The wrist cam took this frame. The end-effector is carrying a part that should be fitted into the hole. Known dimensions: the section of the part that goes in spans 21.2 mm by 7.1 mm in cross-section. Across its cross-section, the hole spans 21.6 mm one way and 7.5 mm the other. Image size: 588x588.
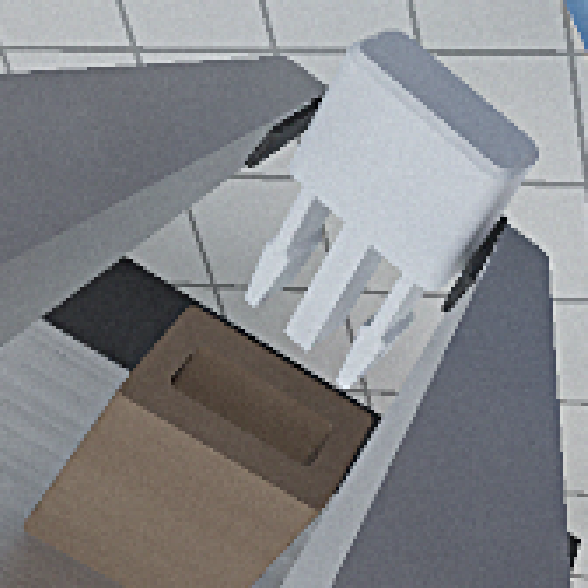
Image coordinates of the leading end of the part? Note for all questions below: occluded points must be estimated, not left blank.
(313, 329)
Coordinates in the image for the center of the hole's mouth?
(254, 404)
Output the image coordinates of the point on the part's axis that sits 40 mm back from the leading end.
(430, 128)
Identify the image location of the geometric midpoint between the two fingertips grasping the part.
(411, 169)
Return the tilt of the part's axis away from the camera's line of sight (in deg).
40°
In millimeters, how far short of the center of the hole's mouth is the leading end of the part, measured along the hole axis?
9.0 mm
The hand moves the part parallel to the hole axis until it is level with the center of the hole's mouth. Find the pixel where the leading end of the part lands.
(284, 364)
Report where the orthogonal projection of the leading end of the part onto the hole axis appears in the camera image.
(284, 368)
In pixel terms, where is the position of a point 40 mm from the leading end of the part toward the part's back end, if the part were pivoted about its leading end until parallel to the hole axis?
(461, 147)
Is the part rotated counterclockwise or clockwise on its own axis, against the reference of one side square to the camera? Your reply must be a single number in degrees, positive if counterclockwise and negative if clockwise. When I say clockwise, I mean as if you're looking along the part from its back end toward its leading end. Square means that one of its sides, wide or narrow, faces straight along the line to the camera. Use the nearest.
-20
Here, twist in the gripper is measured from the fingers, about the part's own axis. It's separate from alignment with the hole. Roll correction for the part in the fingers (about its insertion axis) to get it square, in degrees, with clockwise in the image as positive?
-12°
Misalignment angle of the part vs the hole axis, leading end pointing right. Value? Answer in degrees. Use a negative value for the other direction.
6
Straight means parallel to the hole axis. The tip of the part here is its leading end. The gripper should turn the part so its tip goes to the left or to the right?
So the tip goes to the left.
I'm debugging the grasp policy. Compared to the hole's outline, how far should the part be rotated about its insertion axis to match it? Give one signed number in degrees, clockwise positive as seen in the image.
-16°
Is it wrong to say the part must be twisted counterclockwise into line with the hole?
No
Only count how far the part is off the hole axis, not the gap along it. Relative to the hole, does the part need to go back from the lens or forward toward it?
Forward toward the lens, 7.5 mm.
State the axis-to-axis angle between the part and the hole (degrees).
6°
